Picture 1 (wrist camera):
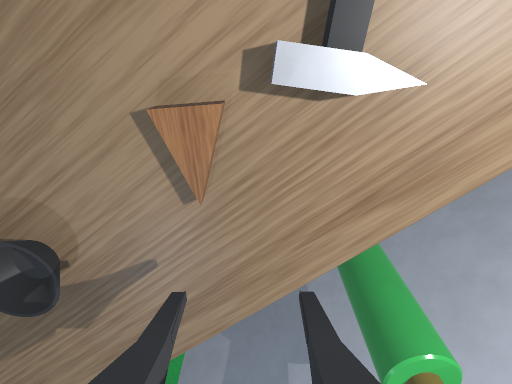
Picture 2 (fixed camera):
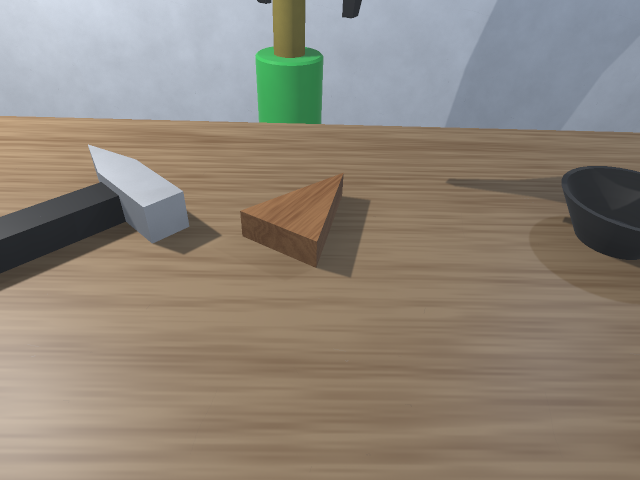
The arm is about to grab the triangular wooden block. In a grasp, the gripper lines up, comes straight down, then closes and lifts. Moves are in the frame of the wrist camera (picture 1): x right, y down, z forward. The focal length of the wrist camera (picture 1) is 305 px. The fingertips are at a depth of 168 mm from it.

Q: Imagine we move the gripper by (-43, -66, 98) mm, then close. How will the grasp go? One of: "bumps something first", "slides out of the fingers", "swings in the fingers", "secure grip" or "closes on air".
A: secure grip

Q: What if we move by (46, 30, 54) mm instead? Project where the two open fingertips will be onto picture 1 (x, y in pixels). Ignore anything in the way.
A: (266, 310) and (352, 310)

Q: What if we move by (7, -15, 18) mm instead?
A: (204, 261) and (306, 260)
